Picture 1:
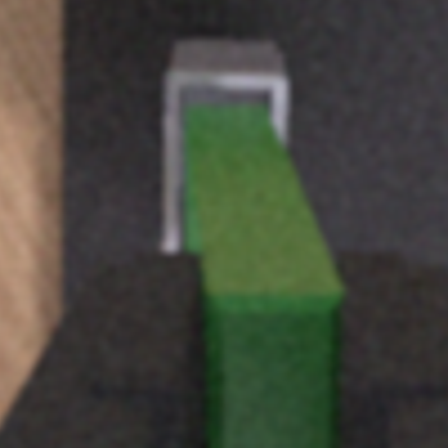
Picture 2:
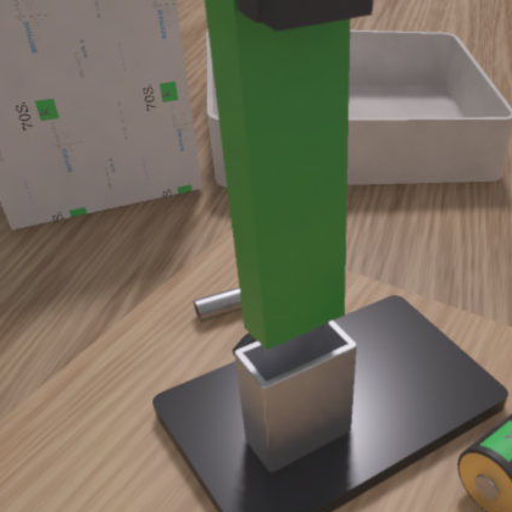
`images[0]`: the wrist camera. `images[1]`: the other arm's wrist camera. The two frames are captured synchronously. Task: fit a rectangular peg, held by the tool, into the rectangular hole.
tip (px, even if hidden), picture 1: [226, 193]
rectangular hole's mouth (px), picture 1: [224, 180]
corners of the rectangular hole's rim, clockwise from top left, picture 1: [180, 84], [274, 87], [267, 273], [176, 271]
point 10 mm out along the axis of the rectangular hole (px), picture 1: [224, 194]
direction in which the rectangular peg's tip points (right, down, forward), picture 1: [-0.07, -0.28, 0.96]
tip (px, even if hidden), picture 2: [295, 324]
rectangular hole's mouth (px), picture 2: [296, 348]
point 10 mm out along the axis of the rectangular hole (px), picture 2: [295, 322]
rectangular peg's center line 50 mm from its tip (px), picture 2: [287, 153]
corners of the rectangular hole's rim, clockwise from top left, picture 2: [241, 352], [324, 318], [349, 344], [265, 381]
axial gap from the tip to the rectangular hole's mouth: 0.009 m
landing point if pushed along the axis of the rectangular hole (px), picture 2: [296, 347]
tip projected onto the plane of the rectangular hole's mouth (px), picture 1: [225, 180]

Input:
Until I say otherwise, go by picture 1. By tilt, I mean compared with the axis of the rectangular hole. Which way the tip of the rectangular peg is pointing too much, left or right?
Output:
It points too much to the left.

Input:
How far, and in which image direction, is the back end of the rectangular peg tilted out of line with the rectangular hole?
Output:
2° to the right

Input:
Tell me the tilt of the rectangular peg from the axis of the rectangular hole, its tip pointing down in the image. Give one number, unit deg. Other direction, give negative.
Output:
0

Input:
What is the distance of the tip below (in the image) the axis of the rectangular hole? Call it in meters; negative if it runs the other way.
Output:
0.000

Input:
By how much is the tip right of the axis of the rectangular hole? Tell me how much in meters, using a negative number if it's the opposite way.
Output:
0.000

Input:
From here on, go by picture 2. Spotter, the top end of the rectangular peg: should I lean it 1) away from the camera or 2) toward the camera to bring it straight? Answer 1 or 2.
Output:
2

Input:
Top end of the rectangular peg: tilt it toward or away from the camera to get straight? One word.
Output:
toward
